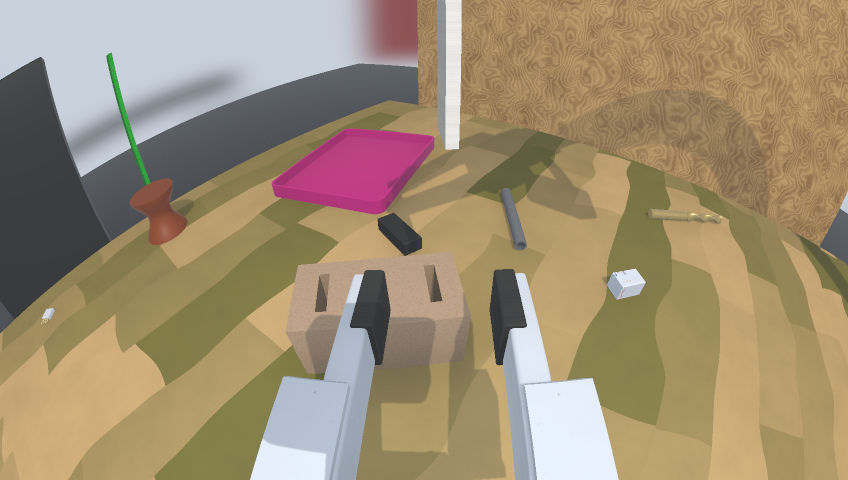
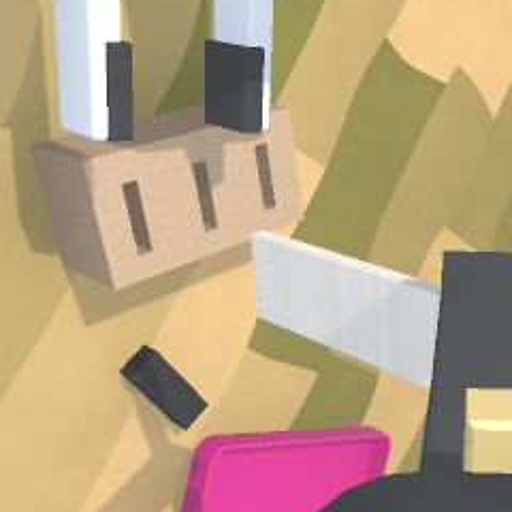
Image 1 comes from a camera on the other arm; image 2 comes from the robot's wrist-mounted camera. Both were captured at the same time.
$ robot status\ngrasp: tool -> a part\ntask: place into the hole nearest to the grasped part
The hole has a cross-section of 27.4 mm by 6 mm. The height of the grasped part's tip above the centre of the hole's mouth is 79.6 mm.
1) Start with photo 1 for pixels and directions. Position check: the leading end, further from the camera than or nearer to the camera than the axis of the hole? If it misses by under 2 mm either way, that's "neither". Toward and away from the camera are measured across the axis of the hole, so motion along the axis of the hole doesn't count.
neither
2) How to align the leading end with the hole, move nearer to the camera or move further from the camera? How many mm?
nearer, 1.2 mm
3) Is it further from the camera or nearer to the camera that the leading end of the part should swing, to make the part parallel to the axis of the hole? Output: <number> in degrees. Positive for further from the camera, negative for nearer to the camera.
0
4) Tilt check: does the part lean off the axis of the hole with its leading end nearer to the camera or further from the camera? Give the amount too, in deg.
0°
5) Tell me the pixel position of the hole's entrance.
(432, 282)
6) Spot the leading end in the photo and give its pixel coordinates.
(447, 136)
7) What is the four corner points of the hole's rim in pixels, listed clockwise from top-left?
(423, 265), (434, 264), (442, 301), (430, 302)
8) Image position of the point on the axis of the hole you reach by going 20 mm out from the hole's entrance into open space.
(433, 253)
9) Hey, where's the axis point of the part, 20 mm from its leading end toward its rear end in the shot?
(447, 87)
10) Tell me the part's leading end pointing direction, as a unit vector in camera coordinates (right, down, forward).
[0.02, 0.79, 0.62]
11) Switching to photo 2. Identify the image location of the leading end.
(260, 274)
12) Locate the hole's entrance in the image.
(137, 218)
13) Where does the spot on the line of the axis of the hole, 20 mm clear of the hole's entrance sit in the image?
(167, 229)
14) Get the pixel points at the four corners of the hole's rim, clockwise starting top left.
(121, 184), (136, 180), (152, 251), (138, 256)
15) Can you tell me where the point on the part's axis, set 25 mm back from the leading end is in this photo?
(316, 294)
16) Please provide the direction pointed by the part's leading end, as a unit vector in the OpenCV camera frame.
[-0.74, -0.27, 0.61]
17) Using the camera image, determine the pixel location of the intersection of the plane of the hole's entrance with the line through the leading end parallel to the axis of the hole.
(125, 223)
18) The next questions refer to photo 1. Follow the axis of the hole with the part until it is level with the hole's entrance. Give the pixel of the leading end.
(442, 281)
